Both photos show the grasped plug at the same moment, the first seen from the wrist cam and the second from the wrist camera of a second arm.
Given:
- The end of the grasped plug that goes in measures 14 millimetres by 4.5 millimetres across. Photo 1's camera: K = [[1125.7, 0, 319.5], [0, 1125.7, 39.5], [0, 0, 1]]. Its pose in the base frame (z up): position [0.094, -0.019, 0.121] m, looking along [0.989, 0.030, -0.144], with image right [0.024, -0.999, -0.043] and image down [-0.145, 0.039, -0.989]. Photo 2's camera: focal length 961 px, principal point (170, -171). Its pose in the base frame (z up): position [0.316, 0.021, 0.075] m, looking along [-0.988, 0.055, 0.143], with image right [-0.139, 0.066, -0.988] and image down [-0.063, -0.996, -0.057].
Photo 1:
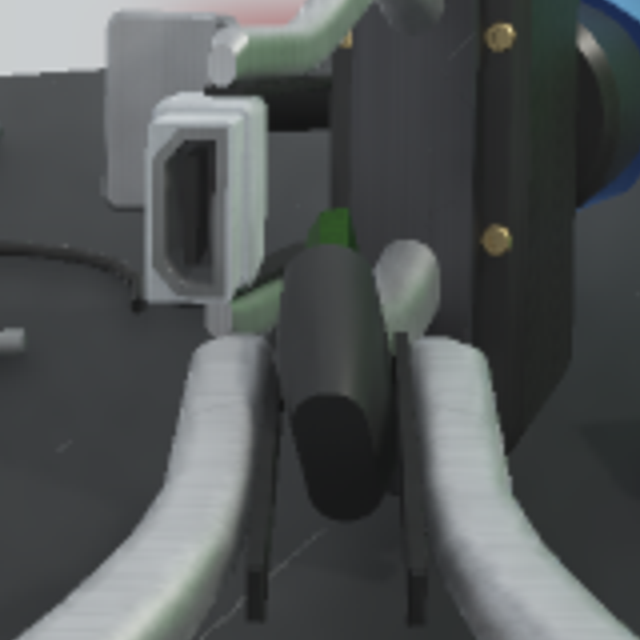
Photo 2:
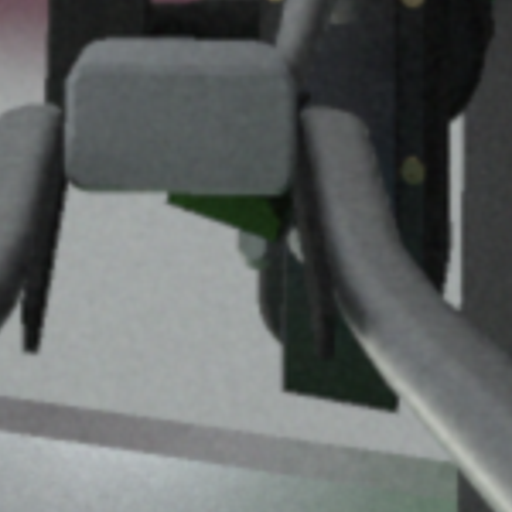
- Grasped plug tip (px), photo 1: (340, 271)
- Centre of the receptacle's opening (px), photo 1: (189, 212)
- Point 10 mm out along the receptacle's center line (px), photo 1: (173, 231)
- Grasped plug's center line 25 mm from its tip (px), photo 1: (337, 444)
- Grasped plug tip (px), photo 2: (223, 205)
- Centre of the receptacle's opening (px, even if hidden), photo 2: (180, 77)
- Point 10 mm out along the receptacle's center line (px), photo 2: (181, 61)
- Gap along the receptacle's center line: 2.3 mm
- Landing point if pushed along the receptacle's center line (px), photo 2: (223, 212)
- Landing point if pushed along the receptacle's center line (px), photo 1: (340, 266)
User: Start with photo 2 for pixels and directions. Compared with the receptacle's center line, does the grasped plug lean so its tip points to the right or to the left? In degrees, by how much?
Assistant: Hard to tell from this view: somewhere between 36° left and 7° left. A closer look or another angle would help.
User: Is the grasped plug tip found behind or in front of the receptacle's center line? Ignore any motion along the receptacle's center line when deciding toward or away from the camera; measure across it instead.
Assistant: Behind
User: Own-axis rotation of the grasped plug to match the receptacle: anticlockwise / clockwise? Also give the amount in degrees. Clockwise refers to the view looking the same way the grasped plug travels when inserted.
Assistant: Clockwise, 12°
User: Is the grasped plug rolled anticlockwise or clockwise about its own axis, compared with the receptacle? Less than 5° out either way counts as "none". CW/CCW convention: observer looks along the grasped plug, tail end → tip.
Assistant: Anticlockwise
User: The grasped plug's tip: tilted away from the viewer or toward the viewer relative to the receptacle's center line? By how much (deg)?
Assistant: Hard to tell from this view: somewhere between 13° toward and 15° away. I'd look again from closer, or from another side.
